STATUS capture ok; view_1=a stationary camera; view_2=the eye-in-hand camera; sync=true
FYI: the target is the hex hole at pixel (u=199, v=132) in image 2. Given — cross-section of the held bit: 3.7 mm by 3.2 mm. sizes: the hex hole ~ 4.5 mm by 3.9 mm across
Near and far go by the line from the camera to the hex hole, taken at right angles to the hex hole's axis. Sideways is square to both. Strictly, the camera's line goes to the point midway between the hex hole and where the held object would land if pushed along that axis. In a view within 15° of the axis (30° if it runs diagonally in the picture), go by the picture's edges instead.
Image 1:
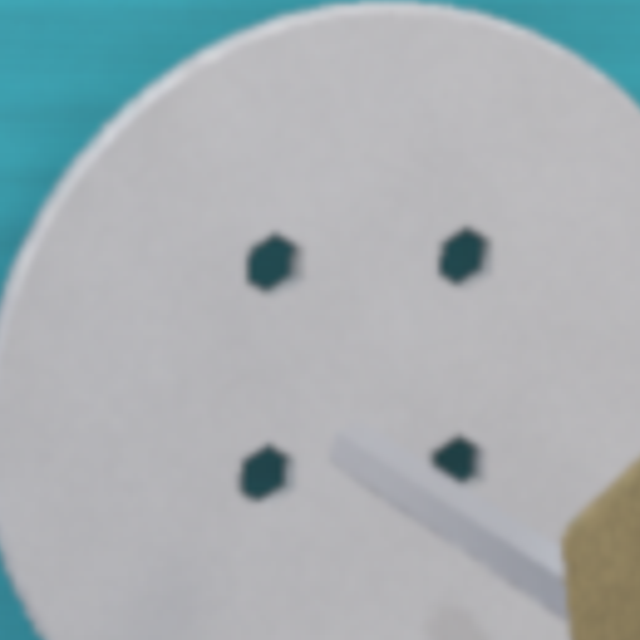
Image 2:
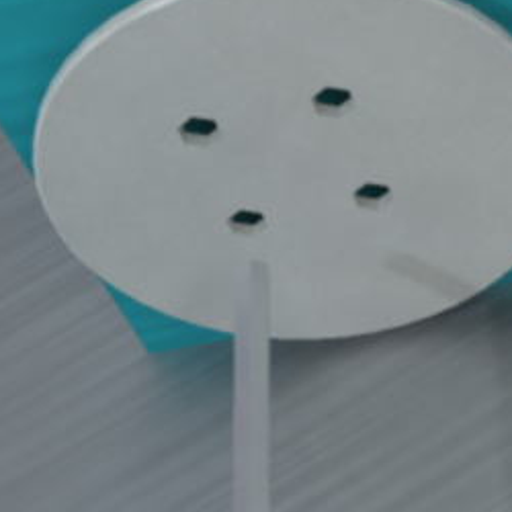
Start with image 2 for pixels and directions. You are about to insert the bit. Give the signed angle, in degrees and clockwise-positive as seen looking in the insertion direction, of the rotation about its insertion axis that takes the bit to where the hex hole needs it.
-13°
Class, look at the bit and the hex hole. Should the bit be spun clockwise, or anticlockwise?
anticlockwise
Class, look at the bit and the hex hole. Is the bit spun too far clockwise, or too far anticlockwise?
clockwise
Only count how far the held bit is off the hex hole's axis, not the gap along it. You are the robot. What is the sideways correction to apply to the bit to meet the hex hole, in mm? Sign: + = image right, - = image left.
-5.5 mm
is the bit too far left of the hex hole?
no
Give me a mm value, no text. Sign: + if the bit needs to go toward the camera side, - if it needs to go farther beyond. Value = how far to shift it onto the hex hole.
8.9
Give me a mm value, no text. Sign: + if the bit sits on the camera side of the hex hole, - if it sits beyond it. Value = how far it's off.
-8.9
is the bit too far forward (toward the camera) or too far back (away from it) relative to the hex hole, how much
too far back, 8.9 mm
